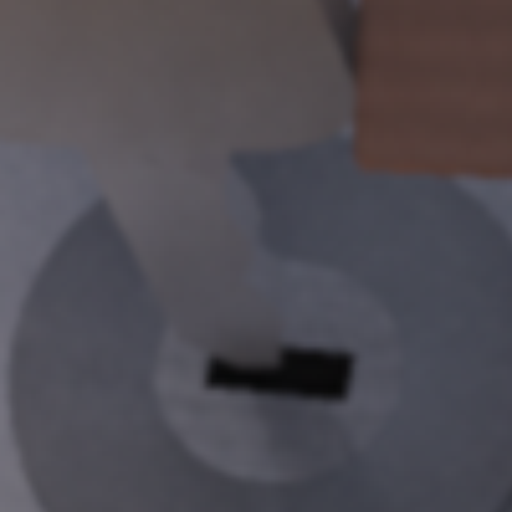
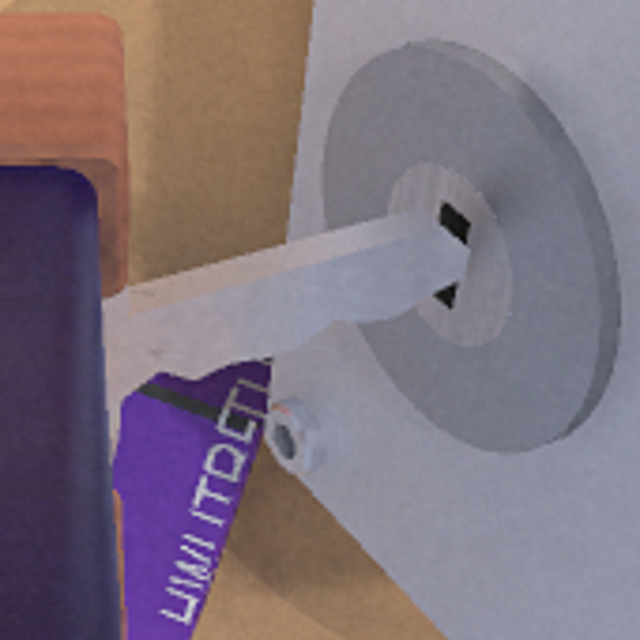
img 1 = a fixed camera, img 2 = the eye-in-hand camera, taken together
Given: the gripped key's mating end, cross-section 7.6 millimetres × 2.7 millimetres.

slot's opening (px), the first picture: [280, 370]
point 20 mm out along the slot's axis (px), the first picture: [230, 207]
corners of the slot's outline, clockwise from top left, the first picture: [212, 338], [356, 353], [347, 403], [203, 388]
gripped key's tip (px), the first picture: [260, 344]
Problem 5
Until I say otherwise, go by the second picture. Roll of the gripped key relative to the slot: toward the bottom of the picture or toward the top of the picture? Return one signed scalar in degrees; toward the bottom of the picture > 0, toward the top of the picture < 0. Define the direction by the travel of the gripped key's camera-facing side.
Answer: -3
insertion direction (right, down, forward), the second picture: [0.84, -0.33, 0.43]
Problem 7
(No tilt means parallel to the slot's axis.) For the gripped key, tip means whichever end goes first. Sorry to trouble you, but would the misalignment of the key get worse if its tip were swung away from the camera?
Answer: Yes
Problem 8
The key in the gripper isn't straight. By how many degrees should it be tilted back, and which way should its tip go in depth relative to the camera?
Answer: 2°, tip toward the camera
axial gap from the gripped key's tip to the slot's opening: 0.6 mm
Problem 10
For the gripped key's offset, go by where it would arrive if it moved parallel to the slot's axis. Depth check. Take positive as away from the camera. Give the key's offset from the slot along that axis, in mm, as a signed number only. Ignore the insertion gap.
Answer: -1.7
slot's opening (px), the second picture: [447, 255]
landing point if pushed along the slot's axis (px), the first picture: [261, 348]
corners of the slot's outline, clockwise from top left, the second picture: [442, 198], [471, 221], [452, 311], [425, 287]
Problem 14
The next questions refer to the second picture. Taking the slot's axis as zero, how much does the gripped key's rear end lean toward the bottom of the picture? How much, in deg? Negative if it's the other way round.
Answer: -4
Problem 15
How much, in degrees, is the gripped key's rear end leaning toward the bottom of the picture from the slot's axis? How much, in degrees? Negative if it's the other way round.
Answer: -4
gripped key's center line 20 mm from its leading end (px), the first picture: [182, 183]
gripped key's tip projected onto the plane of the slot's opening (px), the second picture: [461, 251]
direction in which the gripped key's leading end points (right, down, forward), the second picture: [0.85, -0.26, 0.47]
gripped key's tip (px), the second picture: [455, 254]
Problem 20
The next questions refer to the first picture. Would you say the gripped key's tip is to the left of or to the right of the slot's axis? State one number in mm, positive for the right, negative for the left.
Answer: -0.6
